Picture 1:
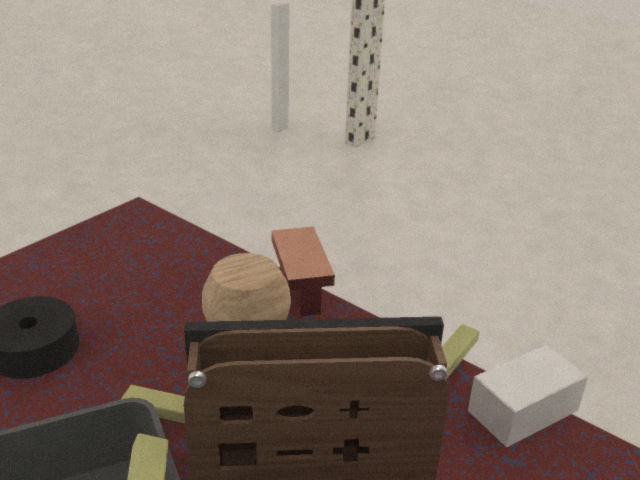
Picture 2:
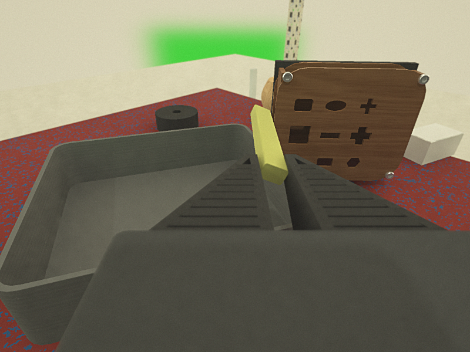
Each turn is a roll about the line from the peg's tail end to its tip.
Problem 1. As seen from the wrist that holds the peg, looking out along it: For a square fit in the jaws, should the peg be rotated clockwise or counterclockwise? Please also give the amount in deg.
23° counterclockwise
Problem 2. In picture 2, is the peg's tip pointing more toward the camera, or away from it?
away
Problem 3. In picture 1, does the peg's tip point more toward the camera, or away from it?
away
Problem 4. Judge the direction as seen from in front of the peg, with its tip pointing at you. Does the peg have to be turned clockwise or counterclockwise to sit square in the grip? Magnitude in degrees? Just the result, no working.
23° clockwise
